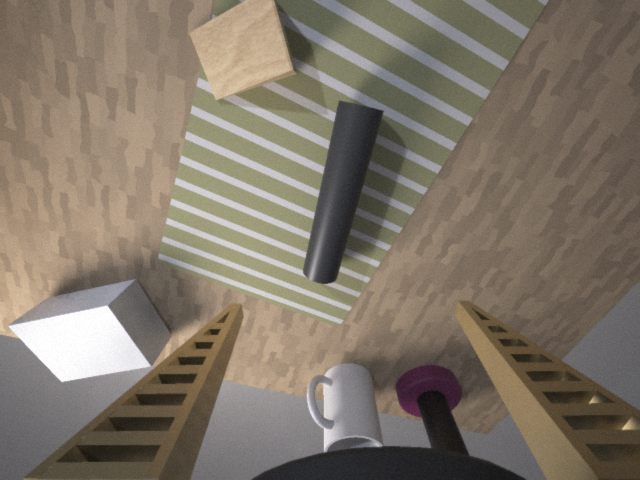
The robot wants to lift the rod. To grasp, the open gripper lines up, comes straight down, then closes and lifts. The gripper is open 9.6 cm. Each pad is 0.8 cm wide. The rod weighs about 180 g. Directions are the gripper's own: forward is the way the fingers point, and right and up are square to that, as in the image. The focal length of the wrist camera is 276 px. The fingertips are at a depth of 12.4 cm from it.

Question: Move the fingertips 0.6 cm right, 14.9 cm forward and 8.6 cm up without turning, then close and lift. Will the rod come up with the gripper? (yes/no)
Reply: no

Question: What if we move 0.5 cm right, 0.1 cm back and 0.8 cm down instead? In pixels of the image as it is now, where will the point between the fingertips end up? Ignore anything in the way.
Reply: (360, 324)

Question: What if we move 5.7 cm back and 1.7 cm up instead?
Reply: (369, 411)

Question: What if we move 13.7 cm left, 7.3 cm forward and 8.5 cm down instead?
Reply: (175, 333)

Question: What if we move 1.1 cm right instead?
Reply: (373, 308)
